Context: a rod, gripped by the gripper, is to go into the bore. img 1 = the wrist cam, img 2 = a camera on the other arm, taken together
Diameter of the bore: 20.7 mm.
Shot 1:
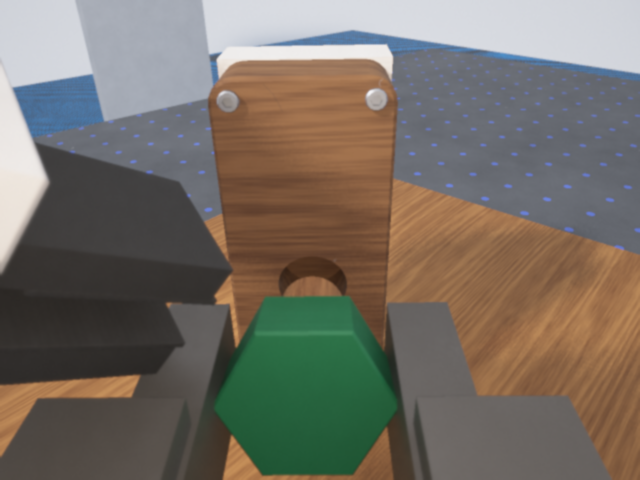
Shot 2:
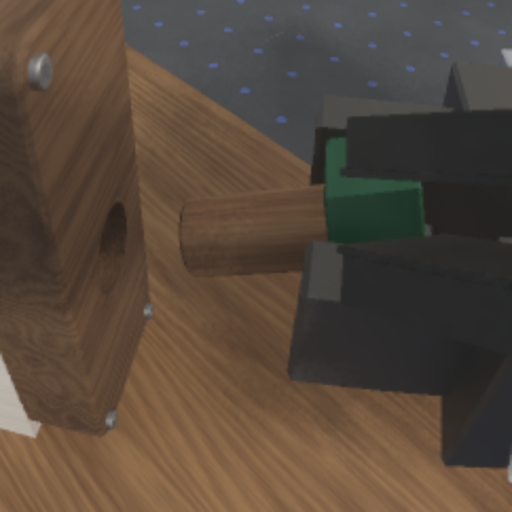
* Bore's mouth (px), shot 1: [312, 285]
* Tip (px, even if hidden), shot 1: [312, 305]
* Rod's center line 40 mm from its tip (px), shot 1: [307, 387]
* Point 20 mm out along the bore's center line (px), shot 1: [310, 329]
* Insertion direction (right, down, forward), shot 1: [0.01, -0.52, 0.86]
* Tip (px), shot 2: [191, 237]
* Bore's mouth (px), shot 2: [113, 248]
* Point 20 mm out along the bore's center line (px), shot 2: [203, 261]
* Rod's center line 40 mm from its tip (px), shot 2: [388, 221]
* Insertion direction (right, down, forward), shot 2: [-0.96, -0.10, 0.26]
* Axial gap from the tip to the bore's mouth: 17.5 mm
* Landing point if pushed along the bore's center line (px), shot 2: [110, 226]
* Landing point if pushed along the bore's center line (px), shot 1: [314, 267]
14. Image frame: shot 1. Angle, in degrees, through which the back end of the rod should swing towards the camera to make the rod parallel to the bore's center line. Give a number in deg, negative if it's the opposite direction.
-15.4
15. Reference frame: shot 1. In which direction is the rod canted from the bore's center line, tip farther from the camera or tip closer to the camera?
Farther
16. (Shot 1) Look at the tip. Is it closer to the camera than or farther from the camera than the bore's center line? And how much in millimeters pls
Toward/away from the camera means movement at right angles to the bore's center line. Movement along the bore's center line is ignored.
Closer, 6.3 mm
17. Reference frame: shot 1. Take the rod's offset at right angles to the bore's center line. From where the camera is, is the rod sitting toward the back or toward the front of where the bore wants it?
front
